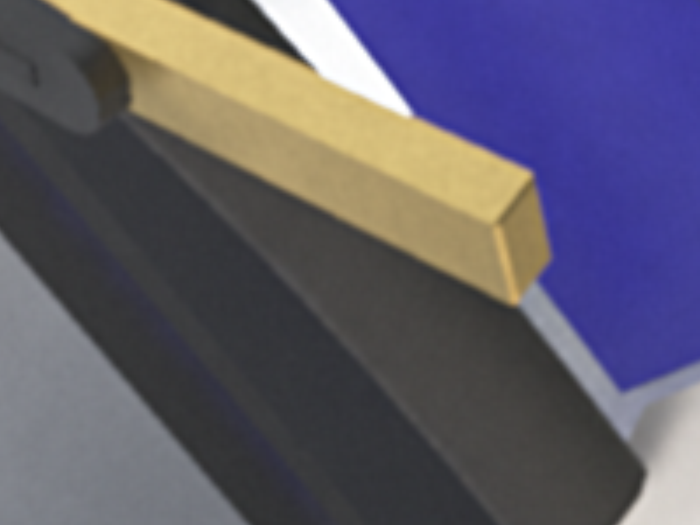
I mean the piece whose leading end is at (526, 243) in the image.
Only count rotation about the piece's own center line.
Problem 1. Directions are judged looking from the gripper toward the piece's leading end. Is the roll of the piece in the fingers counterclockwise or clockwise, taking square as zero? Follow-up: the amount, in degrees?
Clockwise, 14 degrees
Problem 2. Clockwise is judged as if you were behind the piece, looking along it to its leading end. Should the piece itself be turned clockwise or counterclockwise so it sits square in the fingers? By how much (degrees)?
Counterclockwise, 14 degrees
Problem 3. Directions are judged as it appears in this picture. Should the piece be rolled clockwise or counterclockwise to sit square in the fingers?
Clockwise
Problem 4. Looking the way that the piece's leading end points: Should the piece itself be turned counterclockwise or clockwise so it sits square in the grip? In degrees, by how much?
Counterclockwise, 14 degrees
